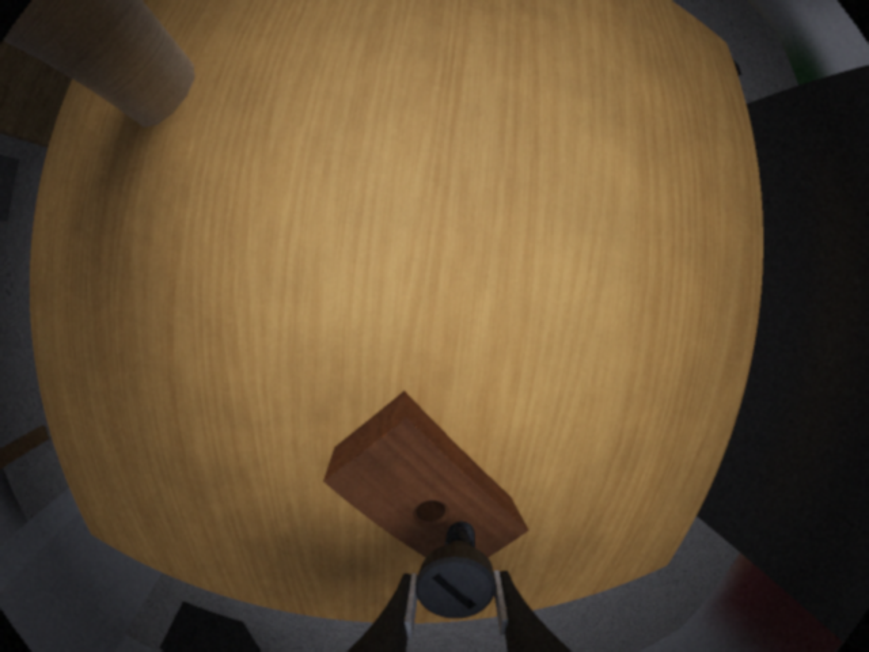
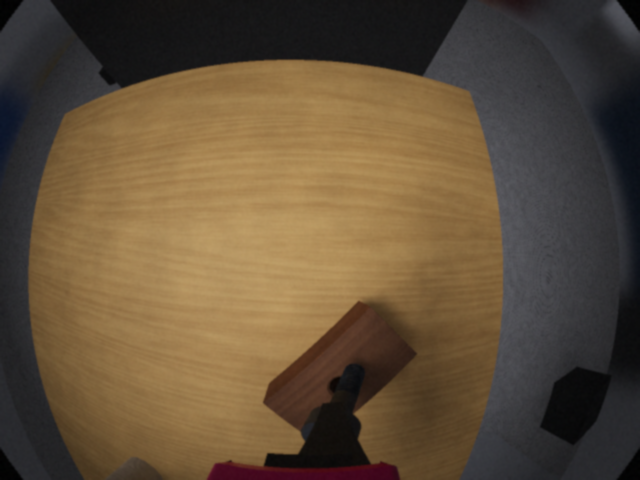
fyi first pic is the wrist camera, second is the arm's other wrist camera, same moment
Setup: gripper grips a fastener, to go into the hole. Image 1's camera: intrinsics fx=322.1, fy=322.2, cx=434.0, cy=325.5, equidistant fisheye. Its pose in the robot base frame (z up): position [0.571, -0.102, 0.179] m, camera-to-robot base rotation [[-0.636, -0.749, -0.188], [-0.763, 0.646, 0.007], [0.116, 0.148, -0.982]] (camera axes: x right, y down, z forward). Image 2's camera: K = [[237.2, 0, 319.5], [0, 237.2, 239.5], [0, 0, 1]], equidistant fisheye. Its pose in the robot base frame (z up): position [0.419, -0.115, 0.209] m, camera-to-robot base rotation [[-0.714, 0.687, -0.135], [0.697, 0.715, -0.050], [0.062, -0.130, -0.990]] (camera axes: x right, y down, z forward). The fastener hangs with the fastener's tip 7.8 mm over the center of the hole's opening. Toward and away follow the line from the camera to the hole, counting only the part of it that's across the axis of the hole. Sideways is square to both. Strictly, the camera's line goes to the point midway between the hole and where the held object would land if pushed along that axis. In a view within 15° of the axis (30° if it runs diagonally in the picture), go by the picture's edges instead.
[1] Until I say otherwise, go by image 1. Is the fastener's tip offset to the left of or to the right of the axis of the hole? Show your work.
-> Leading end at (461,533), hole at (431,513)
Gap along the axis ≈ 7.8 mm
Pushed straight in, it lands at (458,524)
Its miss has a component of 24.5 px to the right
Scale that way ≈ 1.76 px/mm
Offset = 24.5 / 1.76 = 13.9 mm
Answer: Right

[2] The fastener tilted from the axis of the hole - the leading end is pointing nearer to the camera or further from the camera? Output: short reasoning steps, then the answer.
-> If it were straight, the fastener would be seen about 47° from end-on
It's seen about 21° from end-on
Its back end leans 47 - 21 = 26° nearer to the camera, so its leading end points further from the camera
Answer: Further

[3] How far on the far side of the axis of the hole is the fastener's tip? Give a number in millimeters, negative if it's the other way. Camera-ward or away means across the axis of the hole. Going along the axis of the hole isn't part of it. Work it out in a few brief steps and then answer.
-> Image 1: leading end at (461,533), hole at (431,513)
Image 2: leading end at (355,371), hole at (340,386)
Let g be the gap along the axis, d the offset away from image 1's camera, and s the offset to the right in image 1
s ≈ 13.9 mm
In image 1 it looks 14.5 mm out along the axis: 0.67 g + 0.74 d - 0.04 s = 14.5
In image 2 it looks 13.7 mm across the axis (right is positive): 1.0 d + 0.03 s = 13.7
Solving: g = 7.8 mm, d = 13.3 mm
Answer: 13.3

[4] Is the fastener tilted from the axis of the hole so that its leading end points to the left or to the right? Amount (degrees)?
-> Right, 8°
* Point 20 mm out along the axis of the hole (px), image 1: (435,537)
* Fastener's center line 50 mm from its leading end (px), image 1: (456,572)
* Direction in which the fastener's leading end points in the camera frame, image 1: [0.11, 0.27, 0.96]
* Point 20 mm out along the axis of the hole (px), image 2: (344,399)
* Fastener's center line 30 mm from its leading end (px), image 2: (344,398)
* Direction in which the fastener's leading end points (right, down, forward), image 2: [0.33, -0.13, 0.93]
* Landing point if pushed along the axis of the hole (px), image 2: (353,367)

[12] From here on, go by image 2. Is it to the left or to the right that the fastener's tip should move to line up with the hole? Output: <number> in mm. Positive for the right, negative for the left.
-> -14.7

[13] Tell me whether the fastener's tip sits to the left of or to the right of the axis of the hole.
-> Right
